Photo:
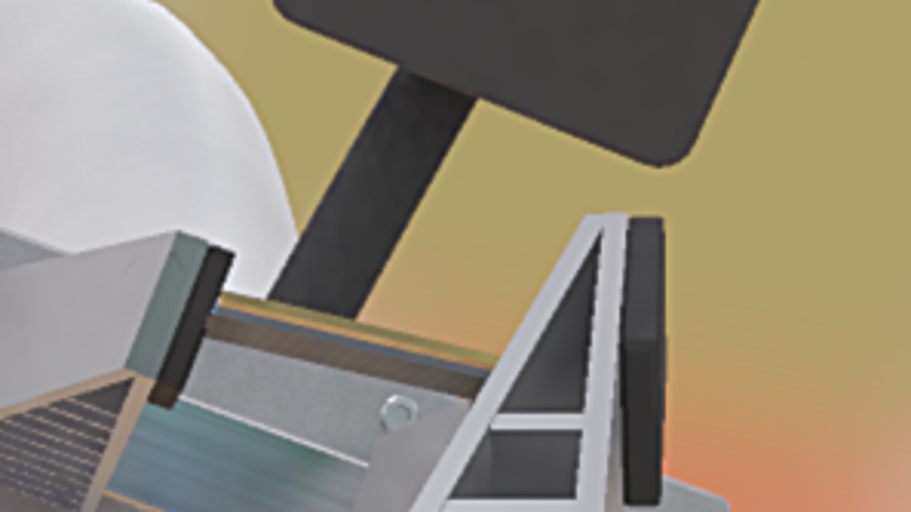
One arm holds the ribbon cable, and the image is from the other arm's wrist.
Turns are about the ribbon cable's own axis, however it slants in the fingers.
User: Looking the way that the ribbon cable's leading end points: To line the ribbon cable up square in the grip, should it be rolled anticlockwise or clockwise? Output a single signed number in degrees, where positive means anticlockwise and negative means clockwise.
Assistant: +7
